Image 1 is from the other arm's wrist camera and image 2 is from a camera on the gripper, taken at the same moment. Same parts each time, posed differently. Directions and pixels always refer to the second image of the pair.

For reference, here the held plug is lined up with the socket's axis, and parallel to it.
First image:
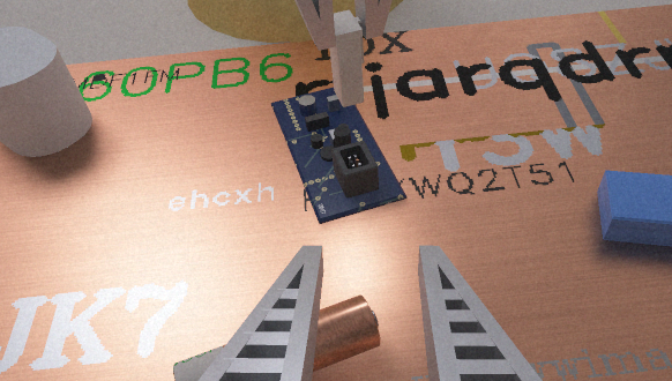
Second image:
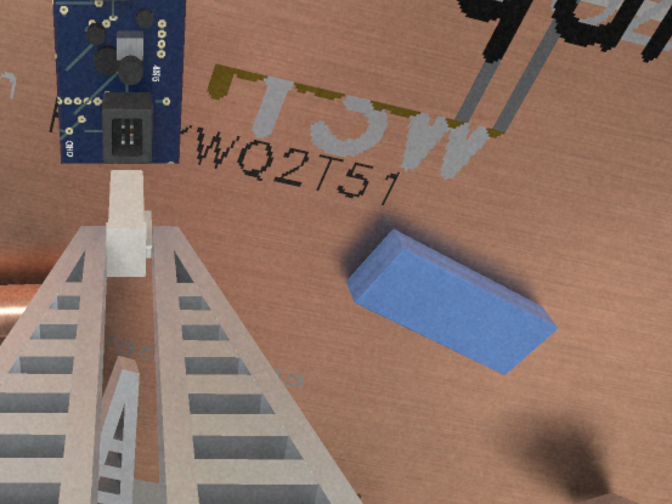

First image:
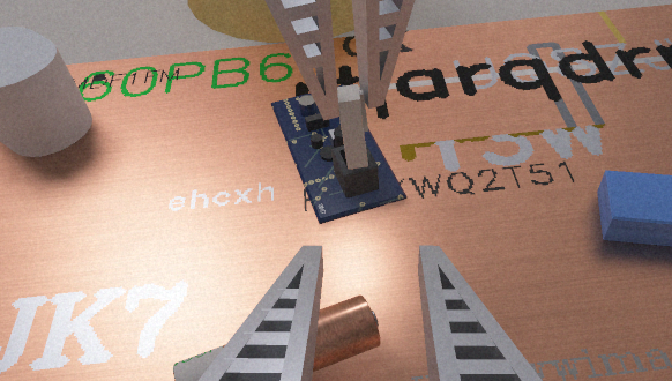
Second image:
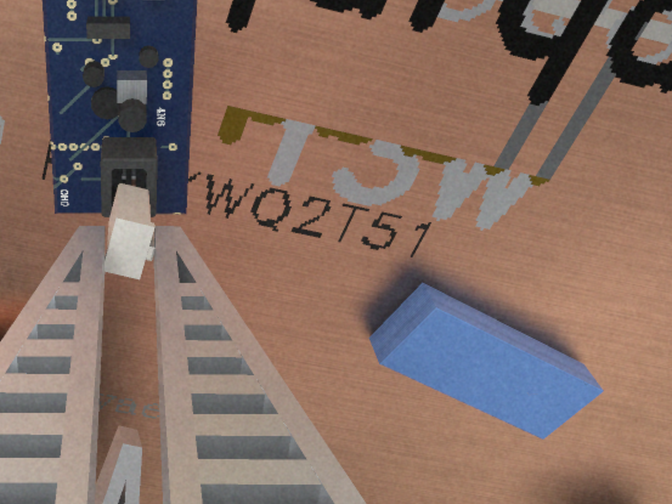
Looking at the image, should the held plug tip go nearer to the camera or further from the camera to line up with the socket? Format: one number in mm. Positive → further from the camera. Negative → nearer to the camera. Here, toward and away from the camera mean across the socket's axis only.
-3.3

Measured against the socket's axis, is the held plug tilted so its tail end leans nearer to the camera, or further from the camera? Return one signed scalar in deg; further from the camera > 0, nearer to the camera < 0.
-11.9

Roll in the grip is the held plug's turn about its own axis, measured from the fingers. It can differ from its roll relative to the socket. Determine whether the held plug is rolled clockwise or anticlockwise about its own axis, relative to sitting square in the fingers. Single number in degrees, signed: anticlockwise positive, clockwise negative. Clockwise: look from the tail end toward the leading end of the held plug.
-14.1

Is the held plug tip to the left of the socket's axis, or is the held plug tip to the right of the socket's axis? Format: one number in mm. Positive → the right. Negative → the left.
0.0

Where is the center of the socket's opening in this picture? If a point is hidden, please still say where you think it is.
(128, 189)

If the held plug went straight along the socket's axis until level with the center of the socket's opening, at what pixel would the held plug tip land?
(128, 203)

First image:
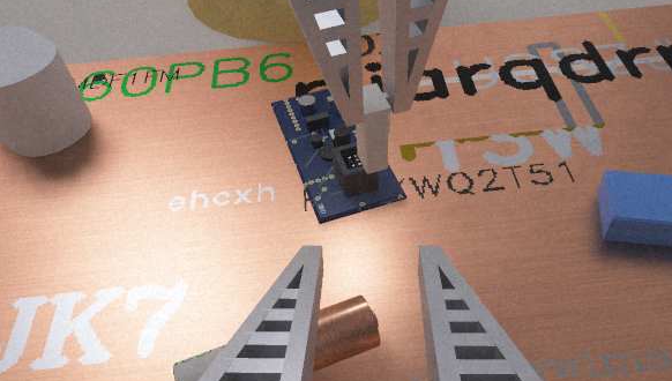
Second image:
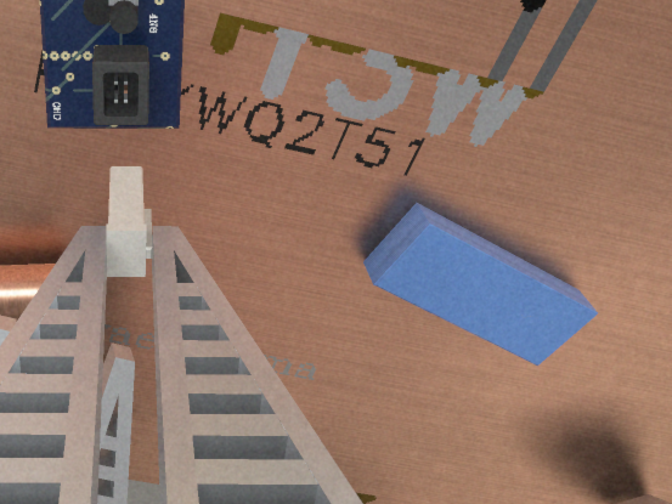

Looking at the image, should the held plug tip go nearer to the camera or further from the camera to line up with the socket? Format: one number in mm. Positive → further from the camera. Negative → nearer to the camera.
-15.0

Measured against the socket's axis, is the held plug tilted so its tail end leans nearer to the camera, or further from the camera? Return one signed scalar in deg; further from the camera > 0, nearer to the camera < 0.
3.0

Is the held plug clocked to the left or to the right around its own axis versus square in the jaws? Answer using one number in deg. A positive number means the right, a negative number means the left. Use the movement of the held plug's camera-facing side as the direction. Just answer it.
0.0

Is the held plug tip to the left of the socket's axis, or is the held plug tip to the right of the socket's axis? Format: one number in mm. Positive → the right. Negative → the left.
1.5

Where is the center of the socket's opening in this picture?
(120, 95)

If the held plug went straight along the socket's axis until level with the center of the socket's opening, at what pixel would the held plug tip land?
(126, 159)

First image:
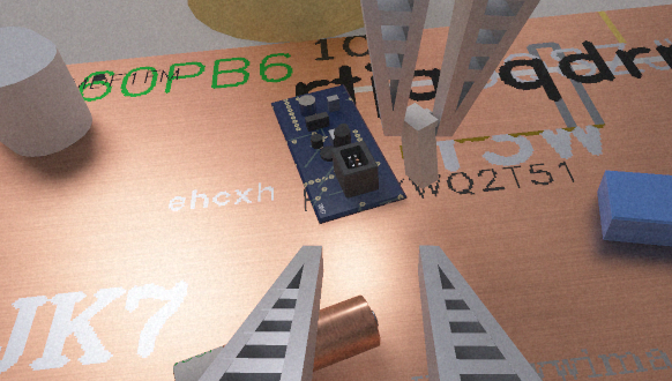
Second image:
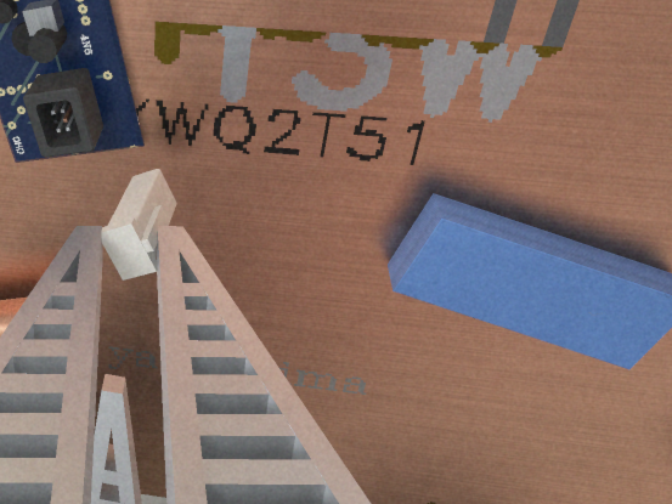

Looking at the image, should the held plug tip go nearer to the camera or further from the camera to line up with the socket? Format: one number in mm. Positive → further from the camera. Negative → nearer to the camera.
-6.2

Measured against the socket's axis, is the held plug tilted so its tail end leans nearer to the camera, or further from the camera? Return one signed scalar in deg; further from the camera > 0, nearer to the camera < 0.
-0.2

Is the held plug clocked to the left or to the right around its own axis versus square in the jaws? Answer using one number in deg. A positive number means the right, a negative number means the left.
-26.6

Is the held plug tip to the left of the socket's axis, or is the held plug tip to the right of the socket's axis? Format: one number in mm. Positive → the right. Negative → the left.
22.7

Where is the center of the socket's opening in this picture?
(58, 124)

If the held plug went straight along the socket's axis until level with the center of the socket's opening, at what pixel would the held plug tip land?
(155, 188)

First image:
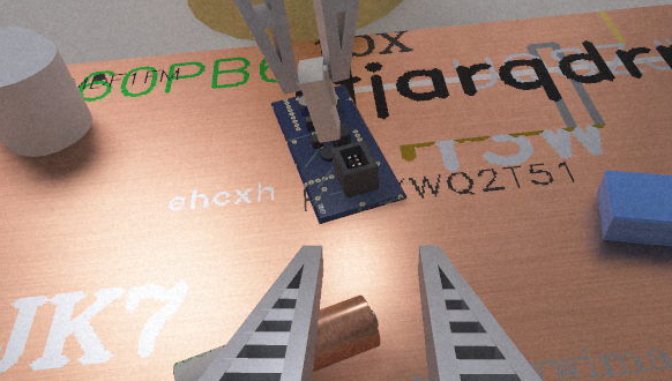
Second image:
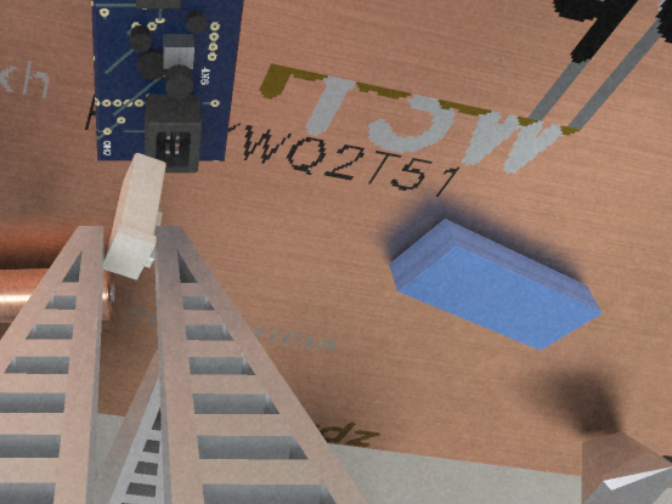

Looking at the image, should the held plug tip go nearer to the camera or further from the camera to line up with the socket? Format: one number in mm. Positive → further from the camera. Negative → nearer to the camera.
3.1

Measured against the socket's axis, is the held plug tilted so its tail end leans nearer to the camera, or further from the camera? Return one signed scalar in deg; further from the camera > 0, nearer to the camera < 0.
-0.7

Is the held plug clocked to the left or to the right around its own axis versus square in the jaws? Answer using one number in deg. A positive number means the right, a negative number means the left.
17.8

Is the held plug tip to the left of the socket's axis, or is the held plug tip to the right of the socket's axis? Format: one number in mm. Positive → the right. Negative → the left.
-6.1

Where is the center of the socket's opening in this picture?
(173, 149)

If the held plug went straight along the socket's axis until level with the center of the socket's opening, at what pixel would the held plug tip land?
(143, 139)
